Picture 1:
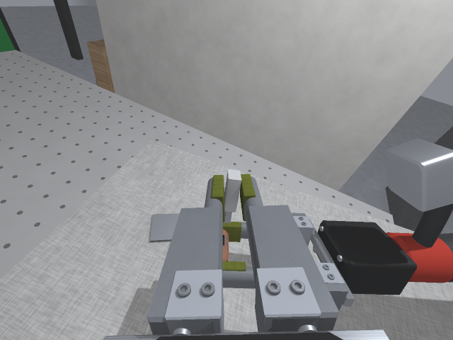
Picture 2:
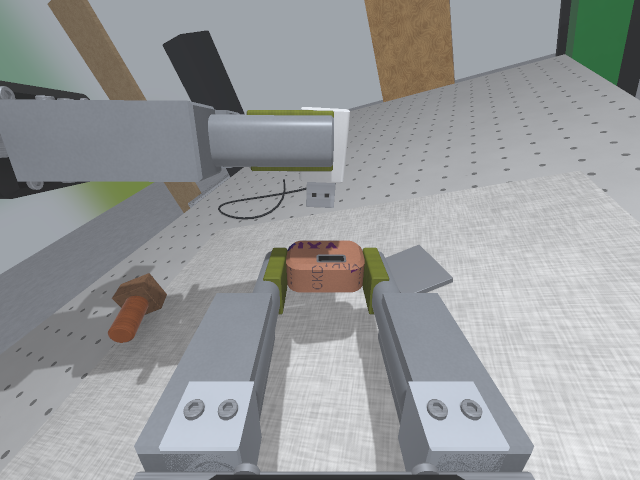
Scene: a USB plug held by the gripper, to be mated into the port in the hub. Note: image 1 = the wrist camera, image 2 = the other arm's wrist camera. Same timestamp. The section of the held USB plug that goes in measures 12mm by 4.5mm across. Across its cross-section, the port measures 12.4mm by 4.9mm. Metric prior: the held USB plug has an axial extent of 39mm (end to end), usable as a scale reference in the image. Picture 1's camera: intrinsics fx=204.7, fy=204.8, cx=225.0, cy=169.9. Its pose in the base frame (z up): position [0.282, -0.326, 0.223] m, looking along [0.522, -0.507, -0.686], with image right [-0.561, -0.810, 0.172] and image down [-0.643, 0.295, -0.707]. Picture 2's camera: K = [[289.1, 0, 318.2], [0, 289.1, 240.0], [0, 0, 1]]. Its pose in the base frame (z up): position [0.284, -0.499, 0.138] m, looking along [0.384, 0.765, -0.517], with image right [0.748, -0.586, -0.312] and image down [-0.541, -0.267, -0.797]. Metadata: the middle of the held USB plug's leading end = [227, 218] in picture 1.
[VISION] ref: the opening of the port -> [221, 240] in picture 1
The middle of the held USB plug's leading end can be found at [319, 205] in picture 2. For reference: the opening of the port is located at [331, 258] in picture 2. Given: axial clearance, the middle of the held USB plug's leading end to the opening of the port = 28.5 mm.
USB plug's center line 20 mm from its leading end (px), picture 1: [230, 196]
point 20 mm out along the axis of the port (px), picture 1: [224, 222]
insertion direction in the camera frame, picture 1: [-0.13, 0.89, 0.43]
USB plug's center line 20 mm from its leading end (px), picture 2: [322, 159]
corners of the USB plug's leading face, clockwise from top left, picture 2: [306, 203], [333, 204], [333, 208], [305, 207]
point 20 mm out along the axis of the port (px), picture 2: [332, 221]
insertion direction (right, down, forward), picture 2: [0.00, 0.87, 0.50]
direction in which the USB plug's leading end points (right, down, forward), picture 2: [-0.05, 0.86, 0.50]
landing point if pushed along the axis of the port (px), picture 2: [319, 259]
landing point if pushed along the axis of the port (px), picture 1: [222, 245]
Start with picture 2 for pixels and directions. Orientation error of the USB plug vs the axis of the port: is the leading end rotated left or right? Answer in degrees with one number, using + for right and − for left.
-3
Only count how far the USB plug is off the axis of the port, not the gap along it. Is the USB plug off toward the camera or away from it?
toward
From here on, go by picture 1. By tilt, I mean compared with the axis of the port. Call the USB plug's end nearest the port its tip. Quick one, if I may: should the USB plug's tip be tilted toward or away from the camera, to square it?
Away
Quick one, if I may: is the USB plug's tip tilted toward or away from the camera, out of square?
Toward
